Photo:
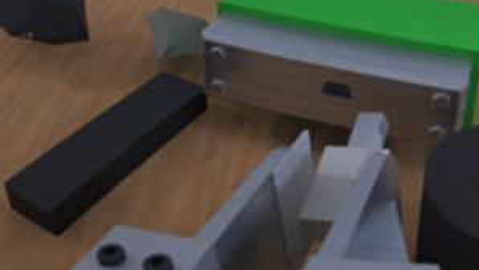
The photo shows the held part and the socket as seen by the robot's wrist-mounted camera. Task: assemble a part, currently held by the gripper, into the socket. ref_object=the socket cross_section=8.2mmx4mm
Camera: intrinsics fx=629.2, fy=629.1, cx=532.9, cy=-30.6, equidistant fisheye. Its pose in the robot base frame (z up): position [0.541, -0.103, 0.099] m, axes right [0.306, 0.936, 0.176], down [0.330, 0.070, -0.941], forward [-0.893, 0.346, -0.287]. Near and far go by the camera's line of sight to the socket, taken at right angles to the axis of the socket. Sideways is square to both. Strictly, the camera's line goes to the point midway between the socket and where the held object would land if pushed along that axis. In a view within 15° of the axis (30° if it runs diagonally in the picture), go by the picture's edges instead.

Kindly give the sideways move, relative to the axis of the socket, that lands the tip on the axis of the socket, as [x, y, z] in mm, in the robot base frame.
[-3.6, -11.1, -0.8]

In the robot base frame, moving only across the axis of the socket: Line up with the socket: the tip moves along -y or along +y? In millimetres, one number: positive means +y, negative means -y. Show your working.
Move right ≈ -10.7 mm, along [0.29, 0.89, -0.35]
Move farther from the camera ≈ 4.8 mm, along [-0.11, -0.33, -0.94]
y: -10.7 × 0.89 + 4.8 × -0.33 = -11.1 mm
Final answer: -11.1

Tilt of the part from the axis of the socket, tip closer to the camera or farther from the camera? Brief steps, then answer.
Tip at [372, 118]
20 mm back along its center line: [353, 178]
If it were straight, that would be at [350, 168]
The difference has a component of 8.2 px farther from the camera
At about 3.76 px/mm, that's 8.2 / 3.76 = 2.2 mm
Its rear end leans asin(2.2 / 20) = 6° that way, so its tip points closer to the camera
Final answer: Closer

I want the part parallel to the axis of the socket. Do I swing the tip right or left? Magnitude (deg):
4 degrees right

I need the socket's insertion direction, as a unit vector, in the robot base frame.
[-0.95, 0.31, 0.00]

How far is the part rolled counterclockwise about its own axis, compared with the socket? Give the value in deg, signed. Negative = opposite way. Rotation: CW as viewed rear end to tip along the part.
10
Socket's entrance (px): [336, 89]
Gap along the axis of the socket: 11.0 mm
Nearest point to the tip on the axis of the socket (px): [323, 111]
